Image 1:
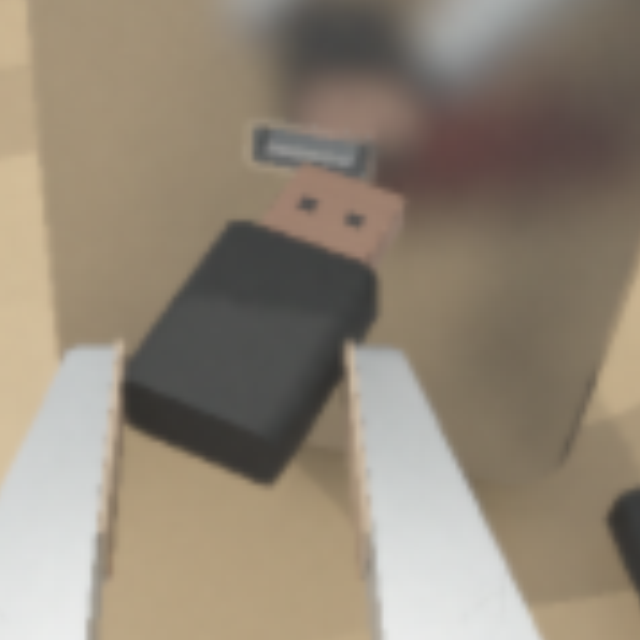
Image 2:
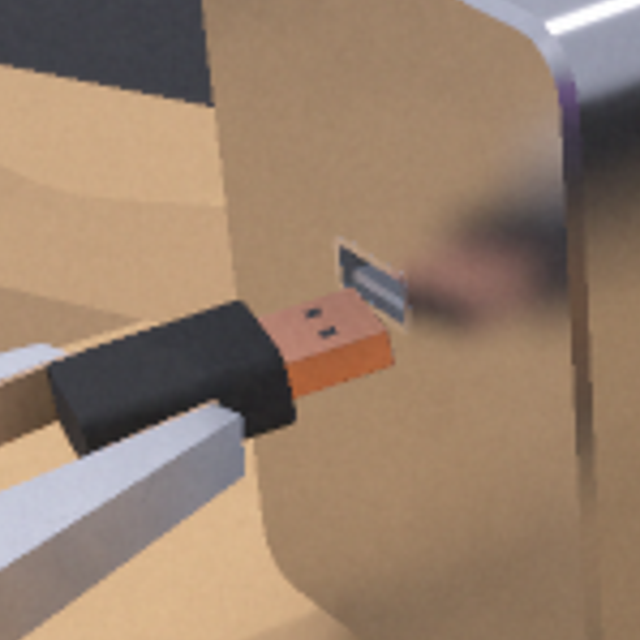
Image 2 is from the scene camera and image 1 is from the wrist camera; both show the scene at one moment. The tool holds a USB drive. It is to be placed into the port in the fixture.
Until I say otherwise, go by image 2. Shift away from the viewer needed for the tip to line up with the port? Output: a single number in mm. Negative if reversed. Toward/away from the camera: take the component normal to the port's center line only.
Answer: 4
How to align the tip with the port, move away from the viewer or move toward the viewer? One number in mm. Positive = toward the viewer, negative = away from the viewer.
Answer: -4
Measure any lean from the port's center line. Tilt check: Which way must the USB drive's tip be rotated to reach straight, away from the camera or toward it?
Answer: The tip must be rotated 15° away from the camera.
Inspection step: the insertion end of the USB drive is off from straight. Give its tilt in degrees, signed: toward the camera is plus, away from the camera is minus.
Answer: 15°
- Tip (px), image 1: [353, 193]
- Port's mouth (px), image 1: [309, 153]
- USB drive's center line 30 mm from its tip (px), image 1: [218, 397]
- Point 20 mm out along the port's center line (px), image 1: [270, 277]
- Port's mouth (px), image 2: [371, 284]
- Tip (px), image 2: [374, 325]
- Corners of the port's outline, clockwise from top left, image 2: [338, 243], [402, 282], [405, 326], [342, 285]
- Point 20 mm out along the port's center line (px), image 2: [214, 343]
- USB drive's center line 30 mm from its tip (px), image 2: [110, 412]
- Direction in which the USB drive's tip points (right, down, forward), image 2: [0.93, -0.34, 0.14]
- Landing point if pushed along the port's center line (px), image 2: [401, 315]
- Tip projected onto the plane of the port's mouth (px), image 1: [358, 173]
